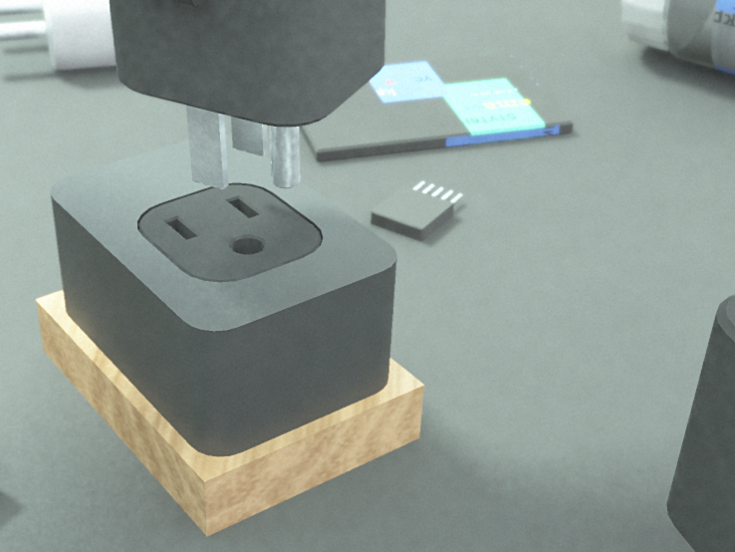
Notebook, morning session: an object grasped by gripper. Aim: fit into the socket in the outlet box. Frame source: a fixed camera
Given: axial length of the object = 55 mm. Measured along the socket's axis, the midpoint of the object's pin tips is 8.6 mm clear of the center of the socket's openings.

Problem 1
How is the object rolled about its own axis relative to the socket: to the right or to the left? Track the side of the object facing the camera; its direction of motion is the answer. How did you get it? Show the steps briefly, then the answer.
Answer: Across its lower end, its midline runs from (215, 163) to (297, 186)
Matched to the socket, that would run from (230, 156) to (283, 194)
So it's rolled about 25° to the right
=> Right

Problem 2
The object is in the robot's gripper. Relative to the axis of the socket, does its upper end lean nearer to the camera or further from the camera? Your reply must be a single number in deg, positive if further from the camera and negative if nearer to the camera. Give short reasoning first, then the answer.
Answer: If it were straight, the object would be seen about 61° from end-on
It's seen about 60° from end-on
Its upper end leans 61 - 60 = 1° nearer to the camera, so its lower end points further from the camera
=> -1

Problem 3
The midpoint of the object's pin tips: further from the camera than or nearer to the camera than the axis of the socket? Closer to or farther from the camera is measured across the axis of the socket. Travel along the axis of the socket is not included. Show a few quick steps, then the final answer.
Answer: Lower end at (256, 174), socket at (229, 229)
Gap along the axis ≈ 8.6 mm
Pushed straight in, it lands at (256, 219)
Its miss has a component of 9.9 px further from the camera
Scale that way ≈ 2.99 px/mm
Offset = 9.9 / 2.99 = 3.3 mm
=> Further

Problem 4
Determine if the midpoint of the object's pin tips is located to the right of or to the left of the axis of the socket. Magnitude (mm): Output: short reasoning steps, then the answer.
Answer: Lower end at (256, 174), socket at (229, 229)
Gap along the axis ≈ 8.6 mm
Pushed straight in, it lands at (256, 219)
Its miss has a component of 27.9 px to the right
Scale that way ≈ 5.78 px/mm
Offset = 27.9 / 5.78 = 4.8 mm
=> 4.8 mm right

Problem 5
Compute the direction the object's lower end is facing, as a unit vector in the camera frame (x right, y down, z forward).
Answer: [0.05, 0.78, 0.63]

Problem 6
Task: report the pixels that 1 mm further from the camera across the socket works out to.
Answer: 3.0

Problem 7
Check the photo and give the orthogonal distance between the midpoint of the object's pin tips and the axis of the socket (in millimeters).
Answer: 5.9
